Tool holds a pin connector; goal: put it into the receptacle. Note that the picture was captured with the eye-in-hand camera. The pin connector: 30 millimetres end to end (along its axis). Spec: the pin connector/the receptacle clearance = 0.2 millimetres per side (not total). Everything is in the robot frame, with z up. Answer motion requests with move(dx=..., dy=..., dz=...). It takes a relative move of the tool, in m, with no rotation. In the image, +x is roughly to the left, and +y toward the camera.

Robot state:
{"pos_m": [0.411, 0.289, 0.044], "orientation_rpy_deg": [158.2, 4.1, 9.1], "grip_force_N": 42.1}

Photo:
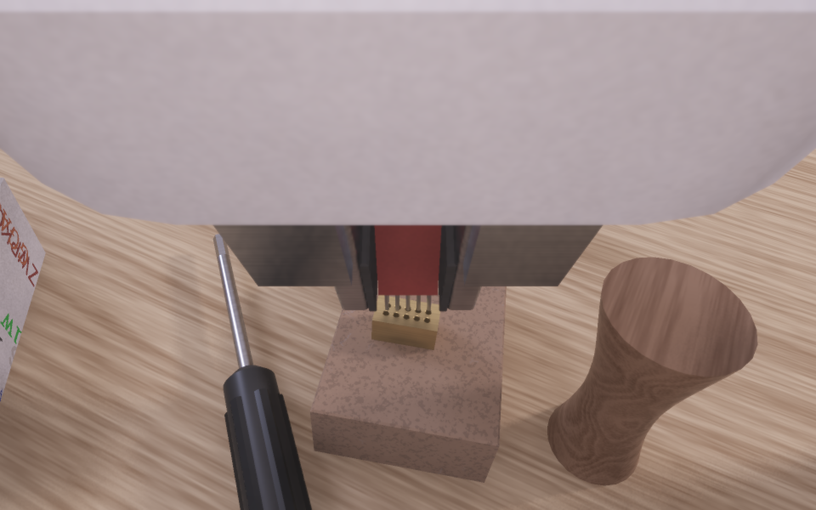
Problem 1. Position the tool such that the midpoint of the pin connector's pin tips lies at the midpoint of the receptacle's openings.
move(dx=0.000, dy=0.001, dz=-0.002)

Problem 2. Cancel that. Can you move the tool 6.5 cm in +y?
move(dx=0.000, dy=0.065, dz=0.000)
